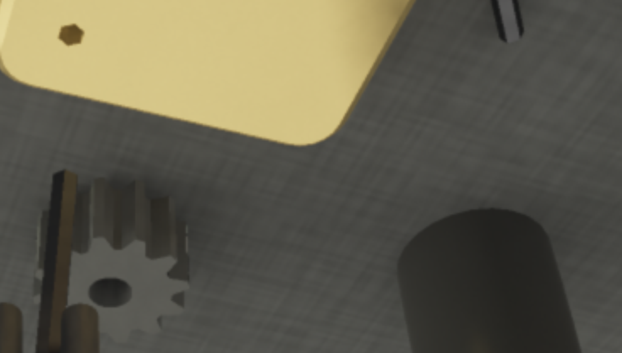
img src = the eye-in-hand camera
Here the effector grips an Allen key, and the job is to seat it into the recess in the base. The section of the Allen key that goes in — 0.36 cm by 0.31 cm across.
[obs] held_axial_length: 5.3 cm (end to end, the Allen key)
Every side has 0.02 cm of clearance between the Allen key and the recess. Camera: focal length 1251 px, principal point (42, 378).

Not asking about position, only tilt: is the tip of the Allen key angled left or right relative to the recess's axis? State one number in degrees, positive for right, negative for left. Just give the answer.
2
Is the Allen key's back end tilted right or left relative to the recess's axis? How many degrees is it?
2° left
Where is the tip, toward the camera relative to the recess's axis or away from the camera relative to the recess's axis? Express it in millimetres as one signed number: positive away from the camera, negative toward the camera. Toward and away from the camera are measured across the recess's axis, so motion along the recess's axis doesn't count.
2.7
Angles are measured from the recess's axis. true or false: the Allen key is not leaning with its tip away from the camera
true
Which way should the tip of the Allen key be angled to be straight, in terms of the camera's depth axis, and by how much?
Away from the camera, 6°
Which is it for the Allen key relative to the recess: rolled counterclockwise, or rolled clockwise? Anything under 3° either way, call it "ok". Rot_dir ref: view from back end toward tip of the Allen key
Counterclockwise
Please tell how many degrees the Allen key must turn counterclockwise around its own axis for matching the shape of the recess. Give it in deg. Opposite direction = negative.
-16
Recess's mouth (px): (71, 34)
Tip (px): (65, 177)
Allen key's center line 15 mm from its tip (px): (56, 270)
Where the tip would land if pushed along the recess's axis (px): (70, 50)
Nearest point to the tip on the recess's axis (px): (65, 161)
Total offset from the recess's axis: 2.7 mm
